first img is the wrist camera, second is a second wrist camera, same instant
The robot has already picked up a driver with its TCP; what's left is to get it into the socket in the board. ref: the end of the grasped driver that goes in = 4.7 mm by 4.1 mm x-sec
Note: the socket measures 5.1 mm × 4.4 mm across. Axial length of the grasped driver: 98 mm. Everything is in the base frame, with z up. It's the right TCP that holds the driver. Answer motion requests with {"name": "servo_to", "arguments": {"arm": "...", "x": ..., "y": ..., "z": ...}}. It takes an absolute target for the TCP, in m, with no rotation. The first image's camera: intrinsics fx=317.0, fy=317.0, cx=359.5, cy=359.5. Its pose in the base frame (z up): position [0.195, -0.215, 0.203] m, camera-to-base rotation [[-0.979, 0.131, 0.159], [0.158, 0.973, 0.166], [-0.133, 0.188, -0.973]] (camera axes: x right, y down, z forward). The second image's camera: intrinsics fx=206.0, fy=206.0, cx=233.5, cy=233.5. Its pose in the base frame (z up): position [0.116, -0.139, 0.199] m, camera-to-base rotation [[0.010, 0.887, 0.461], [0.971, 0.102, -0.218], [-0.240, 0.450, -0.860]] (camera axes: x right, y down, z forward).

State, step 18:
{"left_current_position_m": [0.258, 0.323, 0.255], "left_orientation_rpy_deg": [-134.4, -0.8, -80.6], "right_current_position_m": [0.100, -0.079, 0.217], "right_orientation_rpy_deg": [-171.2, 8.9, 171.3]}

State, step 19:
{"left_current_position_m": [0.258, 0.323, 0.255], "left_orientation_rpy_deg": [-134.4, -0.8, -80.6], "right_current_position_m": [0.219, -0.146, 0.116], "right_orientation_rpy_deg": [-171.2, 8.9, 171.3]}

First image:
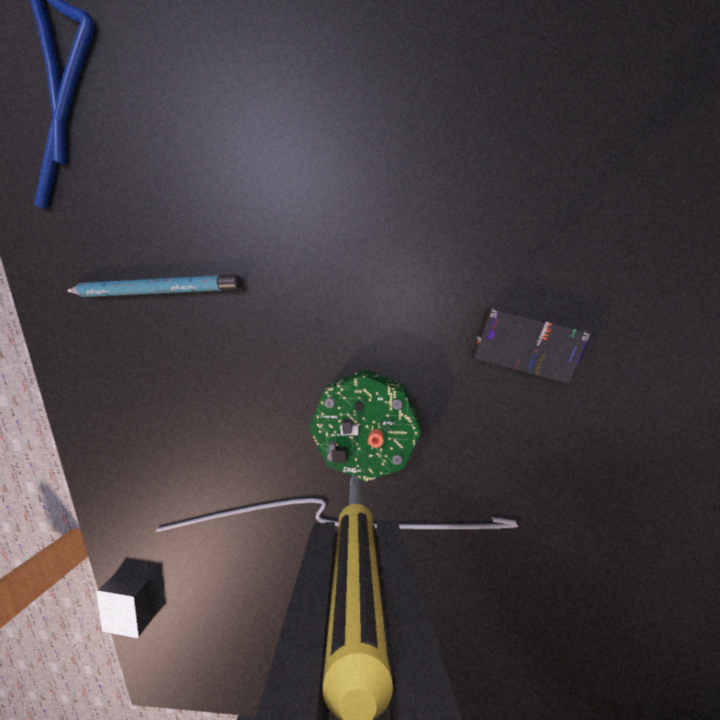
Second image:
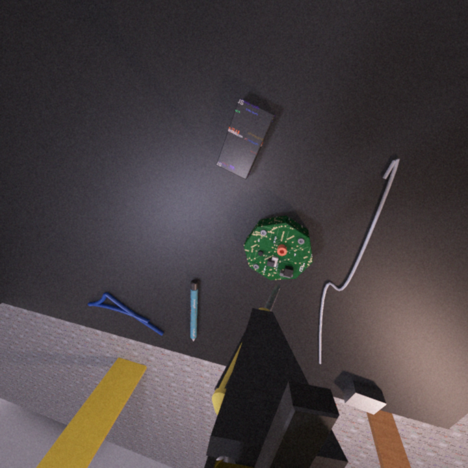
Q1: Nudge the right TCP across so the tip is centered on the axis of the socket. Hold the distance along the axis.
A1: {"name": "servo_to", "arguments": {"arm": "right", "x": 0.213, "y": -0.145, "z": 0.116}}

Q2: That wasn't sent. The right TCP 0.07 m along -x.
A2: {"name": "servo_to", "arguments": {"arm": "right", "x": 0.149, "y": -0.146, "z": 0.116}}
